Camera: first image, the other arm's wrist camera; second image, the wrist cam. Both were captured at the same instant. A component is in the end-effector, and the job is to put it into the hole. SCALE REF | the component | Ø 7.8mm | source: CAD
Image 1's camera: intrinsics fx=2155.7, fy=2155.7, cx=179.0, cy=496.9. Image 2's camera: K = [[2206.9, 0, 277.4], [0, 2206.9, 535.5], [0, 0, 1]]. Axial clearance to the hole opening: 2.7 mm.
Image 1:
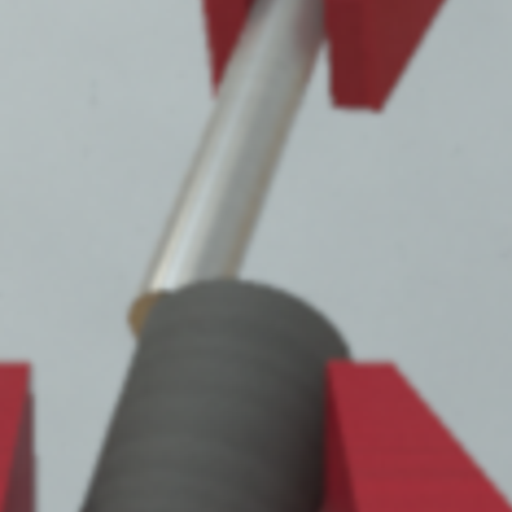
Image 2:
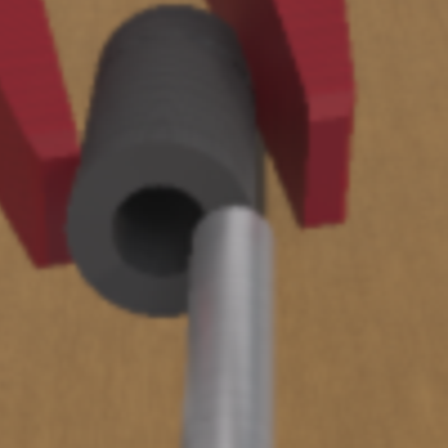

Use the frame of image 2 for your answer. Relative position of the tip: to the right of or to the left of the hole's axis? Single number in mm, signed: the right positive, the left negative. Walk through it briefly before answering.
Tip at (233, 244), hole at (160, 231)
Gap along the axis ≈ 2.7 mm
Pushed straight in, it lands at (234, 233)
Its miss has a component of 73.3 px to the right
Scale that way ≈ 10.48 px/mm
Offset = 73.3 / 10.48 = 7.0 mm
So: 7.0

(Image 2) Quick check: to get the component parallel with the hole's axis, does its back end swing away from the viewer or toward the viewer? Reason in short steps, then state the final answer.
If it were straight, the component would be seen about 22° from end-on
It's seen about 28° from end-on
Its back end leans 28 - 22 = 6° away from the viewer, so its tip points toward the viewer
So: Toward
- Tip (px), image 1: (172, 326)
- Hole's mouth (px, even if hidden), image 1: (246, 357)
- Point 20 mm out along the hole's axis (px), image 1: (294, 196)
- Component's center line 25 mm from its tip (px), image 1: (238, 155)
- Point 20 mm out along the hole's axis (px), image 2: (151, 318)
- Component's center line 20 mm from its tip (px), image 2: (230, 354)
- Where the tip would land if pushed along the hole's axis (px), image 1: (164, 349)

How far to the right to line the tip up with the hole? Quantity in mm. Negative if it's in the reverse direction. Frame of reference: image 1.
6.7

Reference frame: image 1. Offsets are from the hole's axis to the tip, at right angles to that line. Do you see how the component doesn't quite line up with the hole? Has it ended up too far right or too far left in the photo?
It's ended up too far left.
